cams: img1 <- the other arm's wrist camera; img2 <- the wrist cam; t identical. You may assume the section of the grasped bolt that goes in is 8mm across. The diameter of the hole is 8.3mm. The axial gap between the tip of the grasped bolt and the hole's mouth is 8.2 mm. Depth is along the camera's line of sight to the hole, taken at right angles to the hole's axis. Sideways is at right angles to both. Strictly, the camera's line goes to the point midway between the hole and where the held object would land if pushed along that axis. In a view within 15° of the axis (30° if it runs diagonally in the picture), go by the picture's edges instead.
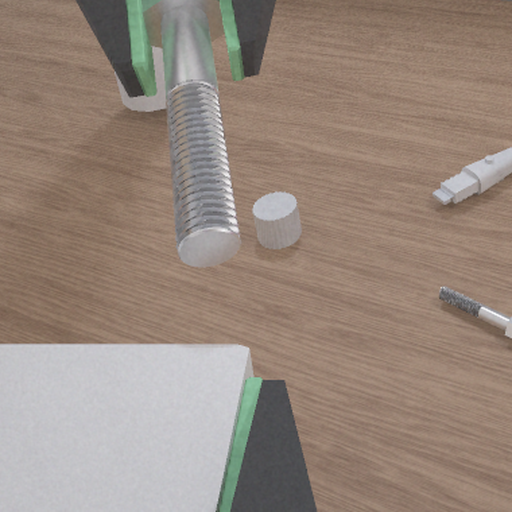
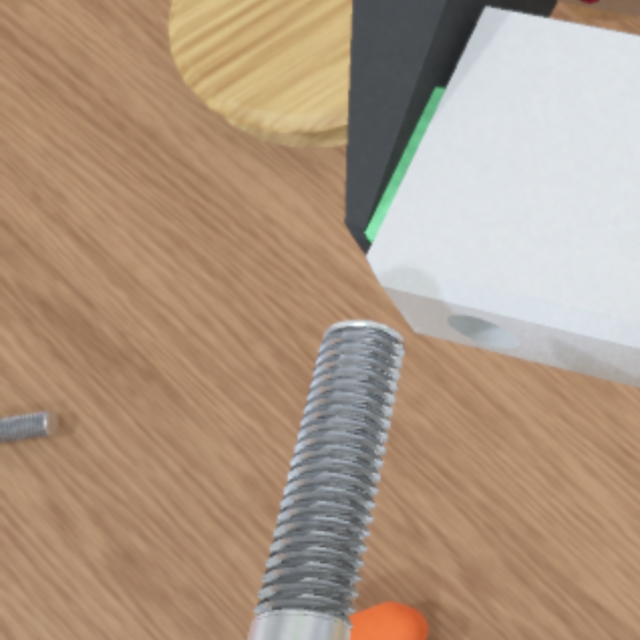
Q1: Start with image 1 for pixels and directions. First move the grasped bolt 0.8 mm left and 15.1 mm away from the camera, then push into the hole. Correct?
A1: No. Swing the grasped bolt's back end 19° right and 4° away from the camera, pivoting on its tip. Then make that move, and guide it straight in.
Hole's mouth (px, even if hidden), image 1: (162, 380)
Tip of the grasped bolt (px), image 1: (209, 249)
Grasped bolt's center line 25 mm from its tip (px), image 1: (194, 108)
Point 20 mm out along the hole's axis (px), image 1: (200, 256)
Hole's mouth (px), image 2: (483, 331)
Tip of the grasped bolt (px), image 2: (364, 340)
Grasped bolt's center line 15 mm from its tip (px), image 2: (332, 487)
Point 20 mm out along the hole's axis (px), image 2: (411, 511)
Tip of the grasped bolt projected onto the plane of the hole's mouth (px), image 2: (398, 265)
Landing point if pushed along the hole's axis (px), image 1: (193, 303)
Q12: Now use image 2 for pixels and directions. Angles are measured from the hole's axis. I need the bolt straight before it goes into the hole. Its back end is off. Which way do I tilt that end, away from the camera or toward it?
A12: Away from the camera.
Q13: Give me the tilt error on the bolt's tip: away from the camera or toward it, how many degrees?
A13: Away from the camera, 16°
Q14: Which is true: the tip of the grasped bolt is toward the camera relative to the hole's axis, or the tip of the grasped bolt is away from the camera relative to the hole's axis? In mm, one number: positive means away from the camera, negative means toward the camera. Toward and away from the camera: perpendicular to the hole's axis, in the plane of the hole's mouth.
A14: -10.6
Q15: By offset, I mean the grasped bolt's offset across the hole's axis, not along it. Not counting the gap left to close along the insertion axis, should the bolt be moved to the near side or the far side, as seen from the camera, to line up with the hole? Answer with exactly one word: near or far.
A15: far
